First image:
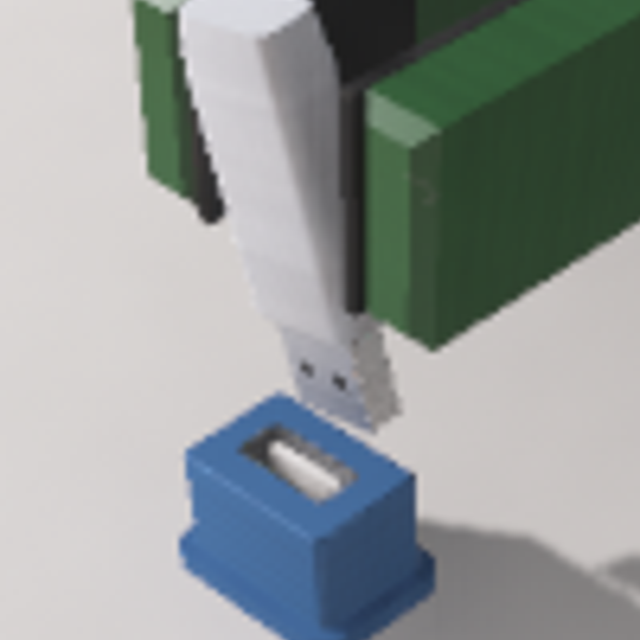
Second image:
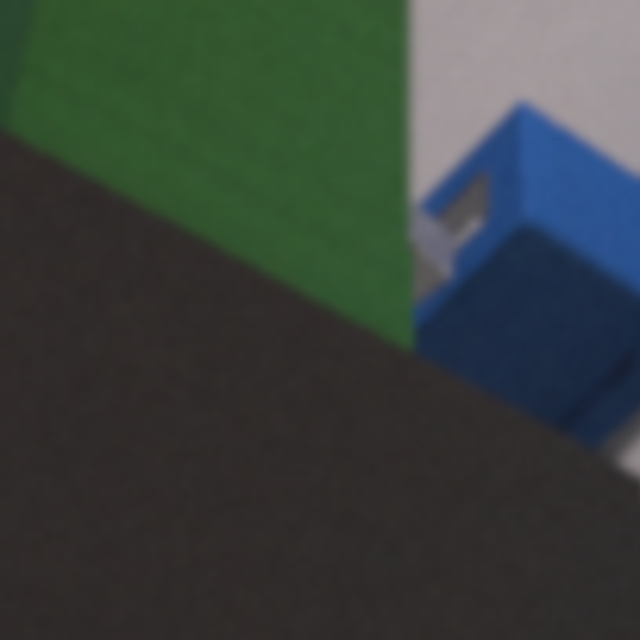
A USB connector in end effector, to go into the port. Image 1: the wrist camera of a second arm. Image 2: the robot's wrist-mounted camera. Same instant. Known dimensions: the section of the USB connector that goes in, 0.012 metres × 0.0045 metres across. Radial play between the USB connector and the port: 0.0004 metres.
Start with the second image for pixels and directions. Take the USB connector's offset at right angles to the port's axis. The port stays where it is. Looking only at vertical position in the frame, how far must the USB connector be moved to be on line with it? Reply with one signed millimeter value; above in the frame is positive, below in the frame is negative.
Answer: +4.6 mm
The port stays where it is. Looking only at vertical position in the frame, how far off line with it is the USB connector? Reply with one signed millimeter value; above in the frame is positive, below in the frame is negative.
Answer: -4.6 mm
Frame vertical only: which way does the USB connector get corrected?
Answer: Toward the top
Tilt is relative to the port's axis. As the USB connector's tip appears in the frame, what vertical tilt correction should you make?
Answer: Tip tilted up
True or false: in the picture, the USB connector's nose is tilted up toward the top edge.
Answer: False
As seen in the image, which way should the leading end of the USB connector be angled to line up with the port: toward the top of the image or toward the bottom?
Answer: top
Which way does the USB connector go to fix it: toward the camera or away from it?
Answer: Away from the camera, 6.2 mm.
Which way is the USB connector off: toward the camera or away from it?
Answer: Toward the camera, 6.2 mm.
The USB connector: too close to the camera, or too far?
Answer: Too close
